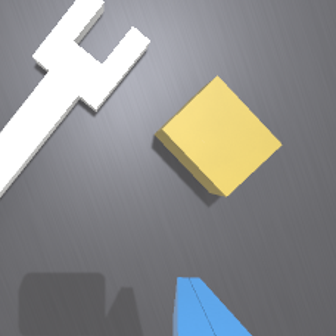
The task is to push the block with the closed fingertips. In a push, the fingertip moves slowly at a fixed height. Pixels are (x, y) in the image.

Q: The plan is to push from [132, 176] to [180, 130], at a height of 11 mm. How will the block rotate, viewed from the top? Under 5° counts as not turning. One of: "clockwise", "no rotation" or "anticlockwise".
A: clockwise
